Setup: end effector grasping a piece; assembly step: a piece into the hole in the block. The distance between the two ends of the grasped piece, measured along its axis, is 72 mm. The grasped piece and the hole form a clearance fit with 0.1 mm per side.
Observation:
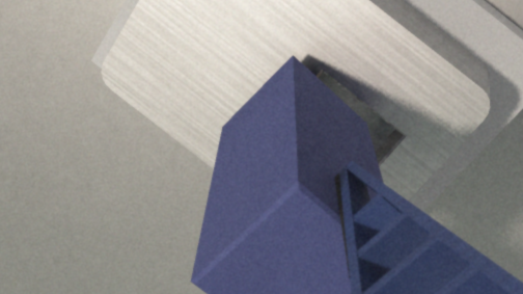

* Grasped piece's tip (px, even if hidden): (294, 123)
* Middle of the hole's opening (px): (332, 141)
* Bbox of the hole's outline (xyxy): [265, 72, 403, 205]
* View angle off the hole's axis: 23 degrees
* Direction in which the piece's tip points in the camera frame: [0.00, -0.42, 0.91]
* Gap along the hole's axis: 6.0 mm
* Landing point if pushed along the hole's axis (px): (299, 116)
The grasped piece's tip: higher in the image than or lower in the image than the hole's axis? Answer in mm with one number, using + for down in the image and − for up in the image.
-6.2
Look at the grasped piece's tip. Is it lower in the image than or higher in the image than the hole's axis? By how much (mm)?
Higher, 6.2 mm
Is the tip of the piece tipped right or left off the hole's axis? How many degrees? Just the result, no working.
Left, 15 degrees
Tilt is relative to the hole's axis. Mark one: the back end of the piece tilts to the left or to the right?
right
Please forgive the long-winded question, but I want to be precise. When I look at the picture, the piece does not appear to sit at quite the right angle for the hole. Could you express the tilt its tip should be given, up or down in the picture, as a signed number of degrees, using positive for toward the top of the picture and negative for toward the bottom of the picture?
-3°
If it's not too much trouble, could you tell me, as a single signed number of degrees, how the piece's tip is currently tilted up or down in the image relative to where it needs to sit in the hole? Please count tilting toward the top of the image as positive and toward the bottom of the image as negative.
+3°
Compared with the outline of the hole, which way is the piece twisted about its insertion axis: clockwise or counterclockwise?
It's twisted clockwise.
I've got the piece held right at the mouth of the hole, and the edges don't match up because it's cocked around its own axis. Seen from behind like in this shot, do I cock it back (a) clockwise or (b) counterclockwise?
b
